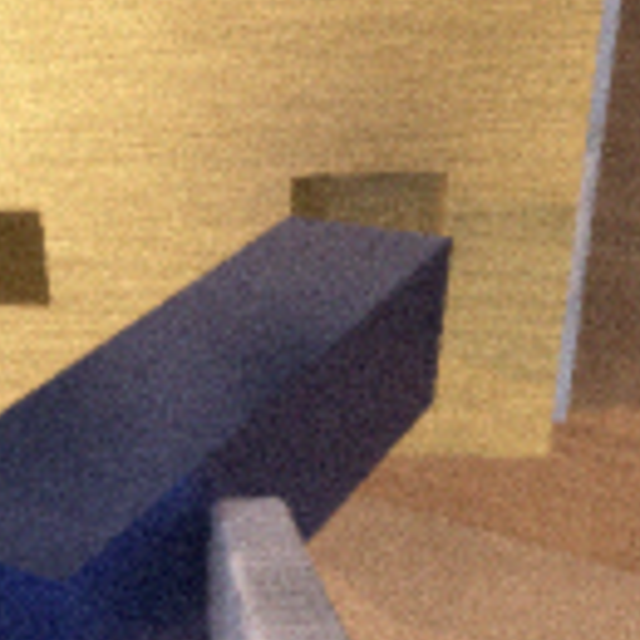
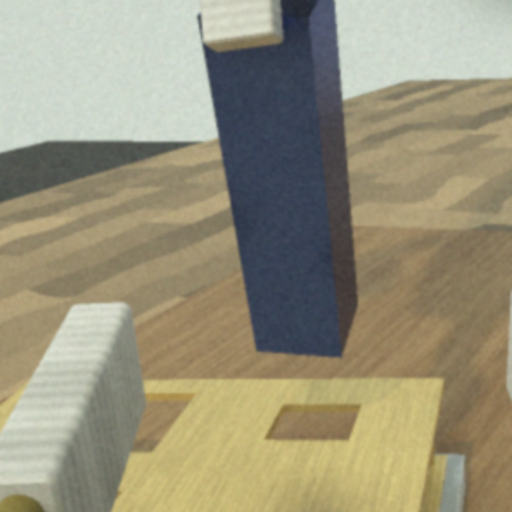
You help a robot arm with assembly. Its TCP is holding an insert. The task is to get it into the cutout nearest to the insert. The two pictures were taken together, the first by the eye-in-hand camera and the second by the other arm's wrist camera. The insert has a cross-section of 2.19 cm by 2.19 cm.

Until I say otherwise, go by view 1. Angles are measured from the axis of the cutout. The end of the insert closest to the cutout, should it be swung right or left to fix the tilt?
It should be swung left.
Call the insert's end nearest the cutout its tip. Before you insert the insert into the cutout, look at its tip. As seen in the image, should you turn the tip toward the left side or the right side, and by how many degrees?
The left side, 18 degrees
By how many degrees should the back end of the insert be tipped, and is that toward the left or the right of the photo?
18°, toward the right.
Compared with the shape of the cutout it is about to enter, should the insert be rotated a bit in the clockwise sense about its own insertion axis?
No
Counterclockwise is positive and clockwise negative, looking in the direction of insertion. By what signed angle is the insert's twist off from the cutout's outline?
-3°
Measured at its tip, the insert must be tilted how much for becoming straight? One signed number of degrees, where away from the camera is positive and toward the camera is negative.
+7°
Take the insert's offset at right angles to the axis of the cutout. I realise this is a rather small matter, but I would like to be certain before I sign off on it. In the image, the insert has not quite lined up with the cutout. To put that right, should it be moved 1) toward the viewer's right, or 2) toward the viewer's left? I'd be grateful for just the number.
2
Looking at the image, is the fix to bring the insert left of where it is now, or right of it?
The fix is to bring it left.
